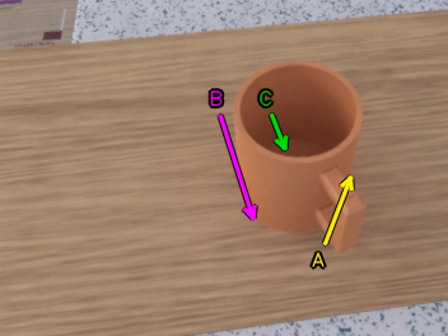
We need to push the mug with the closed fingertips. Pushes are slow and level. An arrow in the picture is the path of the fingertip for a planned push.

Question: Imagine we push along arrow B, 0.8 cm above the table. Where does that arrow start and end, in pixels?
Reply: From (220, 116) to (252, 217)

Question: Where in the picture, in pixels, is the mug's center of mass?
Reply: (300, 161)

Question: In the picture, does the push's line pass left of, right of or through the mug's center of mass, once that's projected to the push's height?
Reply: Left of it

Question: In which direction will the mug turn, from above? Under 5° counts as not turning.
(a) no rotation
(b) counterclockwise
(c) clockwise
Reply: b
